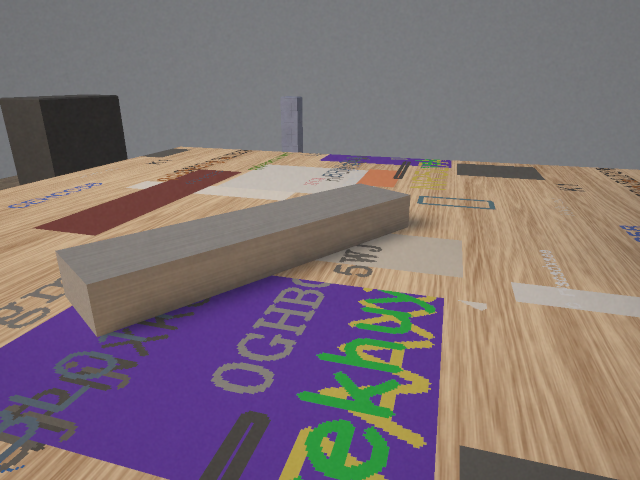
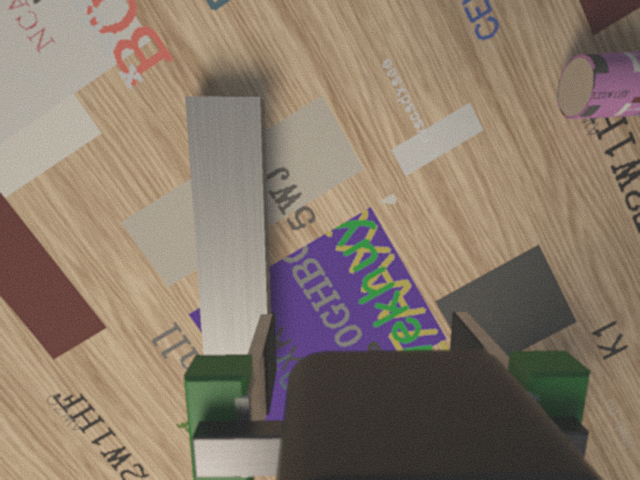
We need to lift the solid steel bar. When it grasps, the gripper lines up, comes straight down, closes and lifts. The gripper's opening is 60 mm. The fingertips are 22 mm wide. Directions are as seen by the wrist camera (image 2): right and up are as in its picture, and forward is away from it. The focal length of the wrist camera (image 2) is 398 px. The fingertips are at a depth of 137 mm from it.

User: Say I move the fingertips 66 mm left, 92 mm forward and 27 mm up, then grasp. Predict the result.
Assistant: The fingers miss it, and close on air.

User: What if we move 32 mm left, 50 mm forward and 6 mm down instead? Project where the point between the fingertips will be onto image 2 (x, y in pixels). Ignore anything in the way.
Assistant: (283, 327)

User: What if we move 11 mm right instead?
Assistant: (395, 341)

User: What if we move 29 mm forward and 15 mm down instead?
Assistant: (355, 359)

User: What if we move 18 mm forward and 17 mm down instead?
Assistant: (358, 374)
